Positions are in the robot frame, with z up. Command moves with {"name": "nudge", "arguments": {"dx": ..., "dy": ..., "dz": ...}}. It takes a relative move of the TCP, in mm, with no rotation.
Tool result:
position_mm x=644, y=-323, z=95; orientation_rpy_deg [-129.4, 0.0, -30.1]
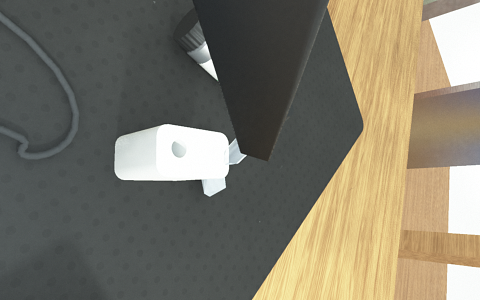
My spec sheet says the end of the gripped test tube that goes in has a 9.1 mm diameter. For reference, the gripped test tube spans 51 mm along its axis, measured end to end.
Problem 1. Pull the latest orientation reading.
[-129.4, 0.0, -30.1]

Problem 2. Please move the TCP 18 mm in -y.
{"name": "nudge", "arguments": {"dx": 0, "dy": -18, "dz": 0}}

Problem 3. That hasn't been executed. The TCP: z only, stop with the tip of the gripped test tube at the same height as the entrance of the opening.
{"name": "nudge", "arguments": {"dx": 0, "dy": 0, "dz": -23}}
